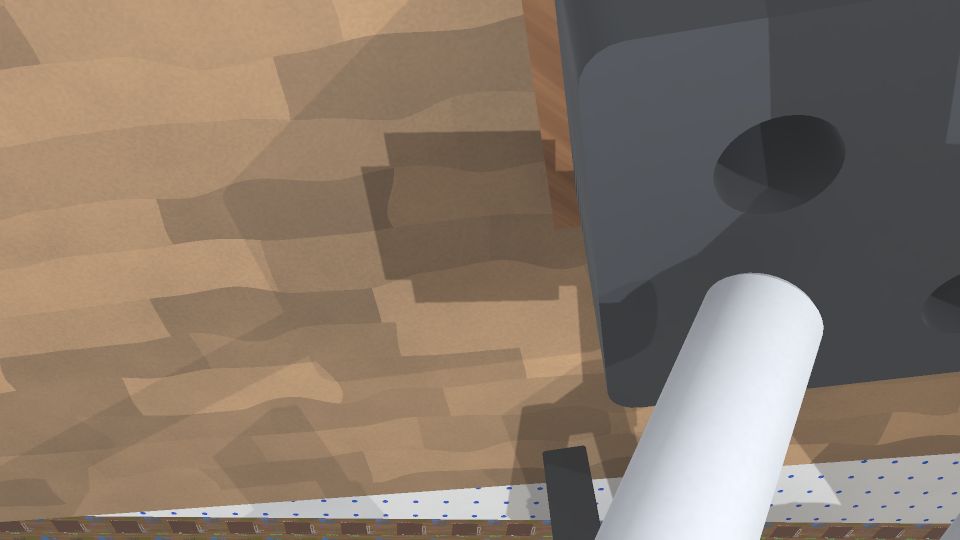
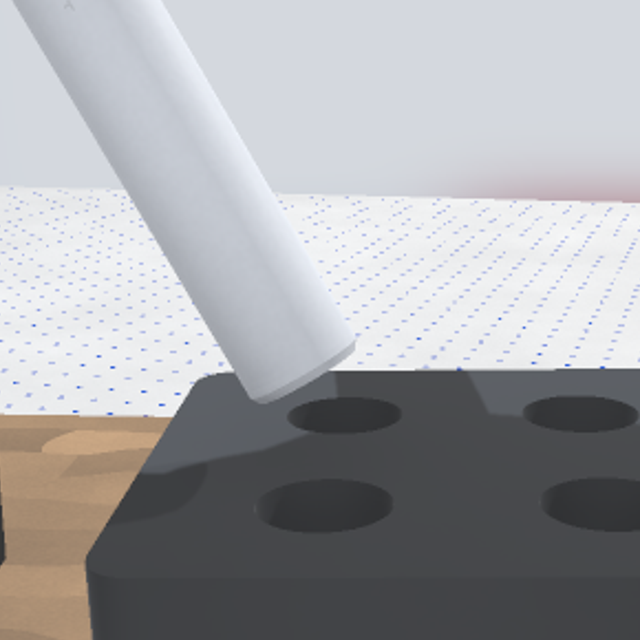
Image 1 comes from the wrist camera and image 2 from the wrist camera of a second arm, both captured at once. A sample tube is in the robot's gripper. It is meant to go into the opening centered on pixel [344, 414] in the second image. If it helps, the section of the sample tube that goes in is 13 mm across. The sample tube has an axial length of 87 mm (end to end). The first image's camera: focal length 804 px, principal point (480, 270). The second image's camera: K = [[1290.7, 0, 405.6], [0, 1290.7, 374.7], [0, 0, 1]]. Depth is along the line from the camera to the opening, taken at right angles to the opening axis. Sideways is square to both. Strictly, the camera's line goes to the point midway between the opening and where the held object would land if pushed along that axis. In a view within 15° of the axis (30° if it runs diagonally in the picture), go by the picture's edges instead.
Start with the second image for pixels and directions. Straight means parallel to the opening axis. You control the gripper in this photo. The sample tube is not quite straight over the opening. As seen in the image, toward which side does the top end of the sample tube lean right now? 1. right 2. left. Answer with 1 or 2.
2

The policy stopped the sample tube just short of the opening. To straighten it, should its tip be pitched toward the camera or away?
Its tip should be pitched away from the camera.

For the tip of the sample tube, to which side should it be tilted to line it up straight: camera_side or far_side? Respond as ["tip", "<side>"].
["tip", "far_side"]

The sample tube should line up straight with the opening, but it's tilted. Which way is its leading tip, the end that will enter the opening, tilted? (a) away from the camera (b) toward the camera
b

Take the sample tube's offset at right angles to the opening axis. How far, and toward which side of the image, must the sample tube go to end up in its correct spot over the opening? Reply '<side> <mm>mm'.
right 4mm

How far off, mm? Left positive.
4 mm

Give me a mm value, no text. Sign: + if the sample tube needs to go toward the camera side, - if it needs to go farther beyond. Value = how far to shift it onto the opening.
-13

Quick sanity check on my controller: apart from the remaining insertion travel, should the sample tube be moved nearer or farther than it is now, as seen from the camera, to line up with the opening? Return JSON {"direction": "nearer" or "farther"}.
{"direction": "farther"}
